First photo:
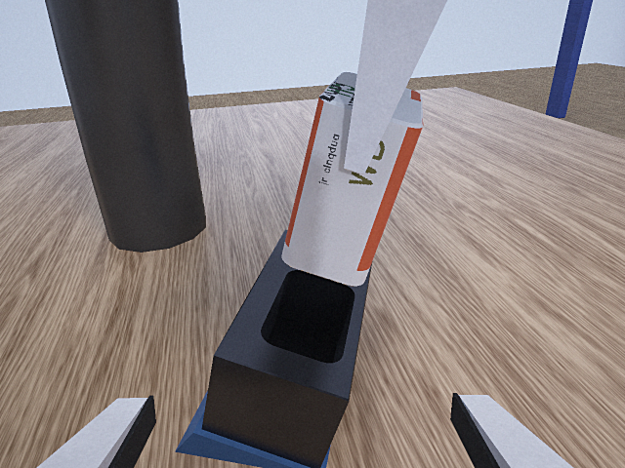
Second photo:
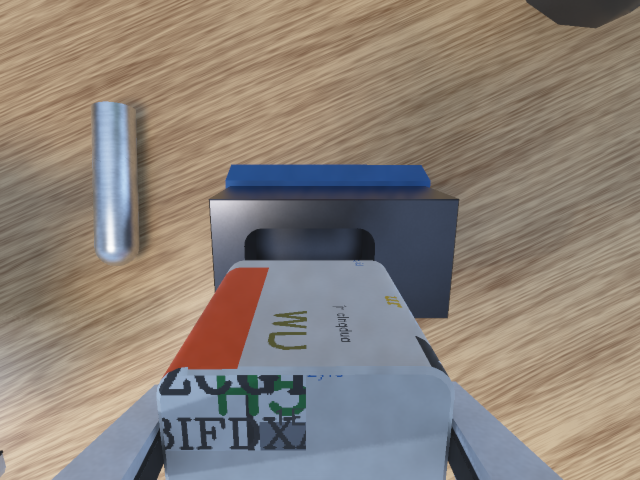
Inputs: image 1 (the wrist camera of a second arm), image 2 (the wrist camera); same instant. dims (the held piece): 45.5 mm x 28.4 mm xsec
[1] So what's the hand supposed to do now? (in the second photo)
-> It's lined up and straight, so guide it straight in.
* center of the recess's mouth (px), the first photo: [312, 311]
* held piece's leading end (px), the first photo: [331, 242]
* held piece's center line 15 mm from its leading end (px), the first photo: [342, 207]
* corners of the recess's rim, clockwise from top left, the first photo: [290, 266], [356, 288], [340, 368], [255, 339]
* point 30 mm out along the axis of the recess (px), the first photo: [330, 251]
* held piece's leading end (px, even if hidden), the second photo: [307, 305]
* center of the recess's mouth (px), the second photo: [309, 269]
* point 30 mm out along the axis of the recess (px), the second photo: [310, 301]
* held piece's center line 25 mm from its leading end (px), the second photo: [307, 351]
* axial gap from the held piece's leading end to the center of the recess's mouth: 34.2 mm
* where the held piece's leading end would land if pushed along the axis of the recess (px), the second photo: [307, 268]
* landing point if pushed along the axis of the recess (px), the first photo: [310, 312]
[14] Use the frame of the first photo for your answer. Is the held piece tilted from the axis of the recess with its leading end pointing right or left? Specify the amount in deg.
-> 0 degrees
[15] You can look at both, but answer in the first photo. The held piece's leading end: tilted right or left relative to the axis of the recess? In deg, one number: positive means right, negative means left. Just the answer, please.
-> 0
